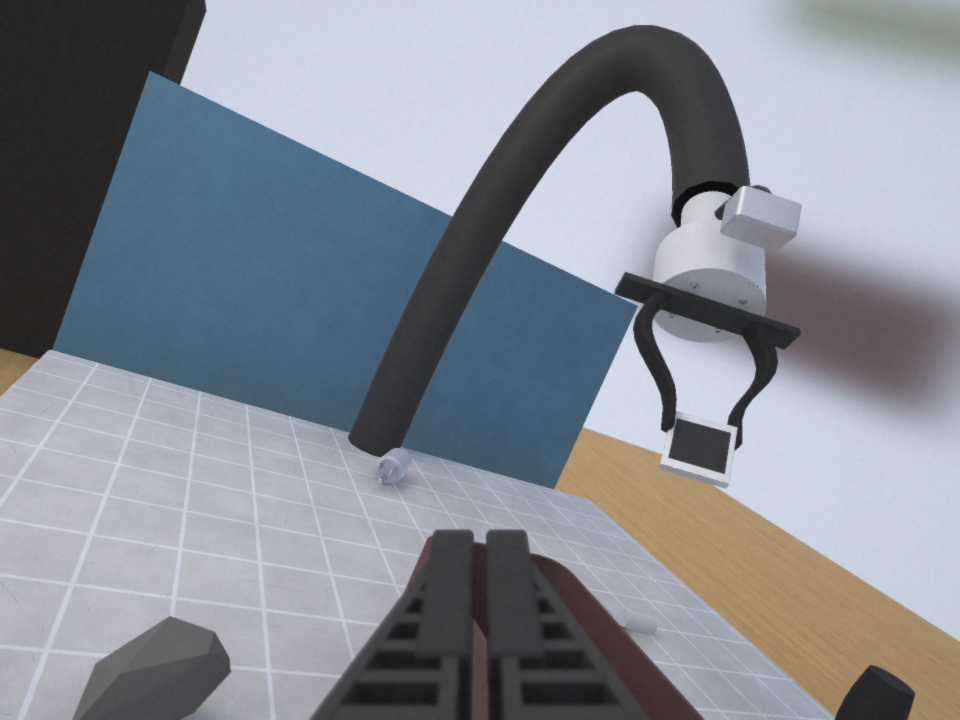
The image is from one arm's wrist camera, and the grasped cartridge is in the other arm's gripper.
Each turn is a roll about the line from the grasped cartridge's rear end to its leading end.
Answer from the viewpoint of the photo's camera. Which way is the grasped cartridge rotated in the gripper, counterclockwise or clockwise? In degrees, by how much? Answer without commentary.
Counterclockwise, 15 deg
